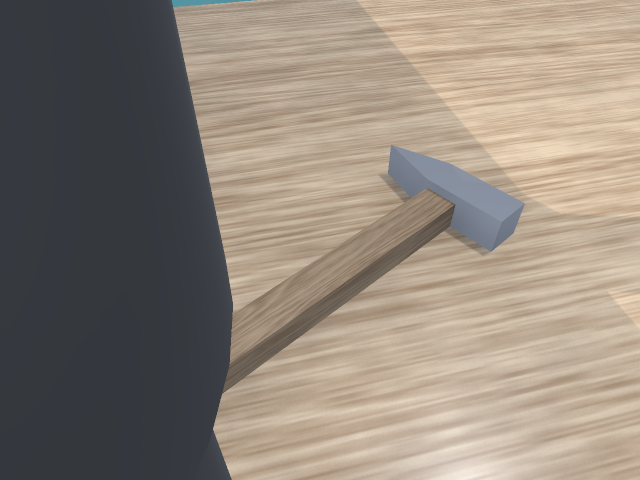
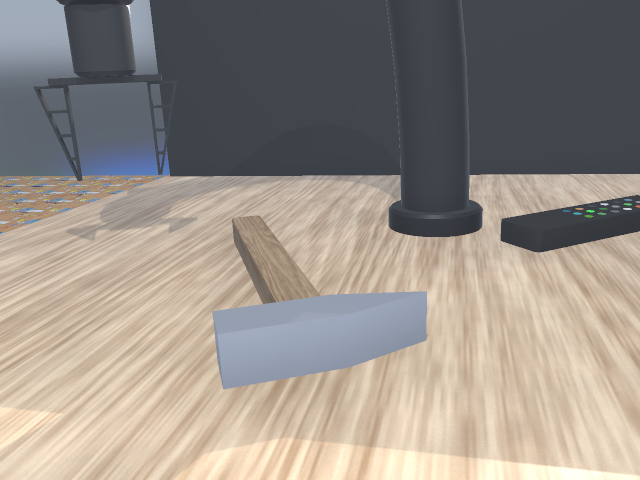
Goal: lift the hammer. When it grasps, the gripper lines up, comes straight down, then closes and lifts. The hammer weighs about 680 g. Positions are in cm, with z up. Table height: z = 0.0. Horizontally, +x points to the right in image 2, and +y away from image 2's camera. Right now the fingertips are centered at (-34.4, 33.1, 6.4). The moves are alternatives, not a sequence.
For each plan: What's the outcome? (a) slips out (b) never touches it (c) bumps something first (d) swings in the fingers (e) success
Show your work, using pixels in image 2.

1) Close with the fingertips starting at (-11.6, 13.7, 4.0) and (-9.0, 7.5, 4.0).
Open fingertips: (398, 254) and (466, 290)
Their height above the table: 4.0 cm
Way in: clear.
Between the pads: nothing. They close 1.6 cm short of it.
Answer: b

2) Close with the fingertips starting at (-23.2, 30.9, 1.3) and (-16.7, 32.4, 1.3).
Open fingertips: (243, 232) and (316, 225)
Their height above the table: 1.3 cm
Way in: a finger hits the hammer at (243, 223).
Answer: c
